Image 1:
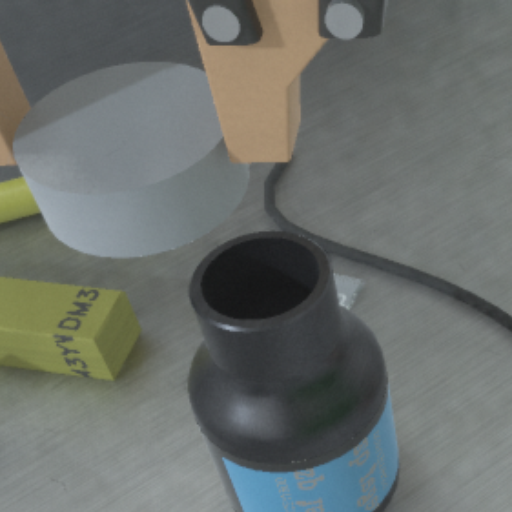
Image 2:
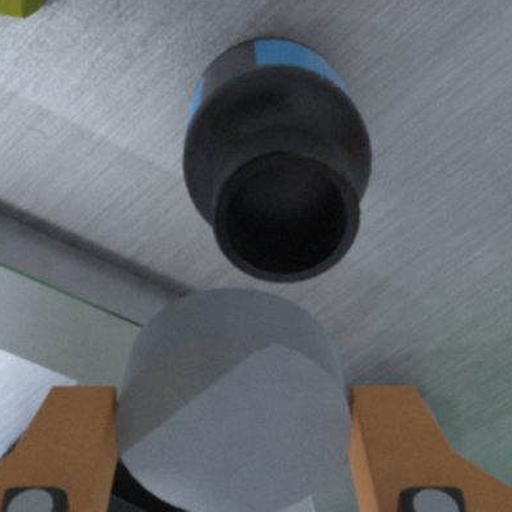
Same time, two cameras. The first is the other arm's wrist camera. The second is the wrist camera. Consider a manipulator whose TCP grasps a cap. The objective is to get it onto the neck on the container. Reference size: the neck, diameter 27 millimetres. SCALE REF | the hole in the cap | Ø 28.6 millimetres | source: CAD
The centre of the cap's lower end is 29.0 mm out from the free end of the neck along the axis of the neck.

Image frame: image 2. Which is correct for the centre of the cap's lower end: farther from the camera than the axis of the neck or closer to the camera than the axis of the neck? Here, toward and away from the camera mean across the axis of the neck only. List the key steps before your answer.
Image 2: leading end at (233, 376), neck at (286, 221)
Image 1: leading end at (147, 188), neck at (260, 277)
Let g be the gap along the axis, d the offset away from image 2's camera, and s the offset to the right in image 2
s ≈ -10.5 mm
In image 2 it looks 21.6 mm out along the axis: 0.45 g + 0.89 d + 0.08 s = 21.6
In image 1 it looks 17.0 mm out along the axis: 0.75 g - 0.63 d - 0.18 s = 17.0
Solving: g = 29.0 mm, d = 10.5 mm
Answer: Farther
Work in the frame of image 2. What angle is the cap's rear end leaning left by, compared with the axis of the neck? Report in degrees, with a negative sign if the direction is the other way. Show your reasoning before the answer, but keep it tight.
Leading end at (233, 376)
10 mm back along its center line: (233, 425)
If it were straight, that would be at (233, 424)
The difference has a component of 0.1 px left
At about 7.36 px/mm, that's 0.1 / 7.36 = 0.0 mm
Its rear end leans asin(0.0 / 10) = 0° that way
Answer: 0
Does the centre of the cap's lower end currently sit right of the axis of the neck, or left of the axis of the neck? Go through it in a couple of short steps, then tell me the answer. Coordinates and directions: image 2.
Leading end at (233, 376), neck at (286, 221)
Gap along the axis ≈ 29.0 mm
Pushed straight on, it lands at (232, 275)
Its miss has a component of 57.1 px left
Scale that way ≈ 5.43 px/mm
Offset = 57.1 / 5.43 = 10.5 mm
Answer: Left
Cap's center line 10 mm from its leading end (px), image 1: (127, 132)
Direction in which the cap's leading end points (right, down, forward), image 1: [0.07, 0.60, 0.80]
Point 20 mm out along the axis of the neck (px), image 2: (295, 279)
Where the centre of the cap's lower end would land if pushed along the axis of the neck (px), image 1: (196, 321)
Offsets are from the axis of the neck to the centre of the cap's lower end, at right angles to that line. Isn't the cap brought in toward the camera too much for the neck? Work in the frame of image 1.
Yes
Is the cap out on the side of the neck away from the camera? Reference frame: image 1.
No
